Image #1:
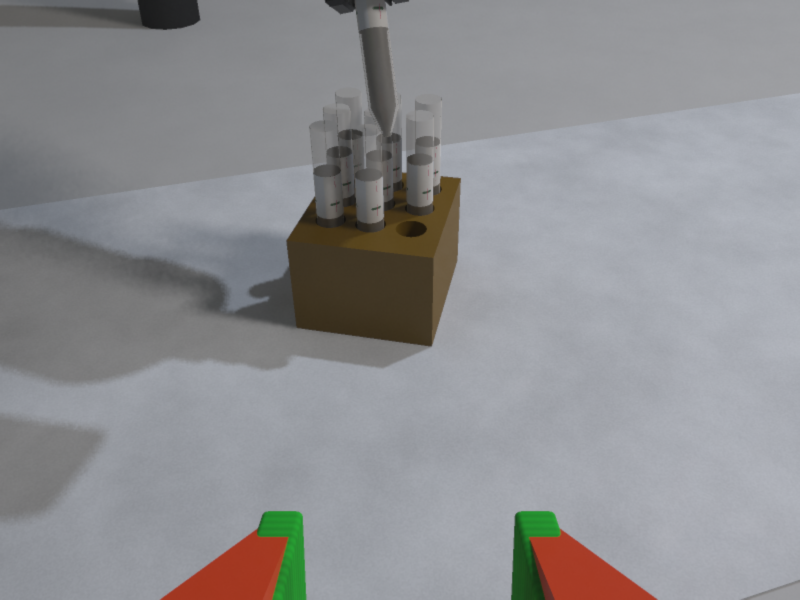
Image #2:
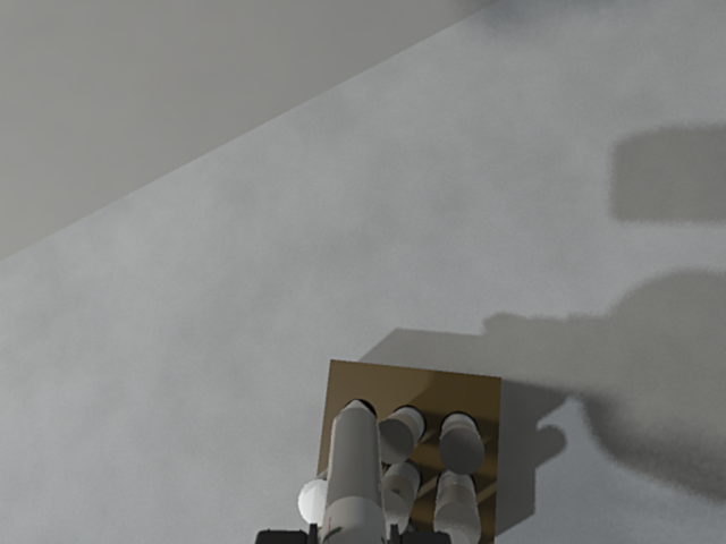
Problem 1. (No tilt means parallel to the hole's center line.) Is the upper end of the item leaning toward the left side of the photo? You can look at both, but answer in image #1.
Yes
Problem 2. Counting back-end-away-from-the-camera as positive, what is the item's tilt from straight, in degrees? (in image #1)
30 degrees
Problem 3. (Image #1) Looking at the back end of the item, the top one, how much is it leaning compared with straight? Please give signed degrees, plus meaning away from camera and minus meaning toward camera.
+30°
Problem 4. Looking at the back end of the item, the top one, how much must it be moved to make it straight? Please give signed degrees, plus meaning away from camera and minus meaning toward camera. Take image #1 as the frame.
-30°
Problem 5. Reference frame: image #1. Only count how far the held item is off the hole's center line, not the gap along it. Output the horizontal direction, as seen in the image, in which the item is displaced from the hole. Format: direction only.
left
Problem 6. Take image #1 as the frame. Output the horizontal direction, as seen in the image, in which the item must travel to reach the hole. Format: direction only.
right
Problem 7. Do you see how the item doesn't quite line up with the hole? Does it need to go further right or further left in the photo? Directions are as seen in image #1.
It needs to go further right.
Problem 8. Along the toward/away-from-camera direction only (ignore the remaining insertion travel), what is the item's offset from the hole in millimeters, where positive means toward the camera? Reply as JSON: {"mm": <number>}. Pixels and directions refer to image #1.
{"mm": 5.5}
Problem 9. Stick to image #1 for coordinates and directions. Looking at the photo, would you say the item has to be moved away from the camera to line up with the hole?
Yes
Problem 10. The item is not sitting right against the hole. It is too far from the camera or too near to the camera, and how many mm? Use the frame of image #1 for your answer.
Too near to the camera, by 5.5 mm.
